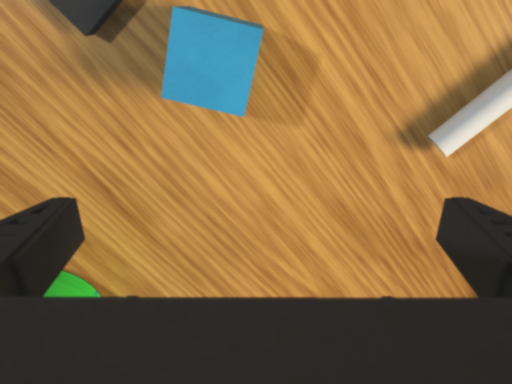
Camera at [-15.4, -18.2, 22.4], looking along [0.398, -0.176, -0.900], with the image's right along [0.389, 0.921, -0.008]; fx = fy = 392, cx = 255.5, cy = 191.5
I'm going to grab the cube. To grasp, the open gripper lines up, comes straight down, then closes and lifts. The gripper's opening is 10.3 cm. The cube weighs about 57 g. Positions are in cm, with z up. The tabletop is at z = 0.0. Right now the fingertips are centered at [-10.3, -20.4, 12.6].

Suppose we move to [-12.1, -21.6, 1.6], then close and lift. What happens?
It's held firmly, and lifts cleanly.

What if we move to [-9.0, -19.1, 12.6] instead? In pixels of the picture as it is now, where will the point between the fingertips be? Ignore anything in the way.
[315, 240]

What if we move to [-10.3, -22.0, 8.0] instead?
[221, 175]

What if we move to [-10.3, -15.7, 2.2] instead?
[345, 85]

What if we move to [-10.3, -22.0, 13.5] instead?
[204, 255]

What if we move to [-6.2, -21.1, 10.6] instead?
[283, 284]

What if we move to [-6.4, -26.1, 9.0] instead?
[172, 292]

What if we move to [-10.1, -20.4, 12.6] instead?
[261, 222]

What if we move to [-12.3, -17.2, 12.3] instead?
[340, 108]
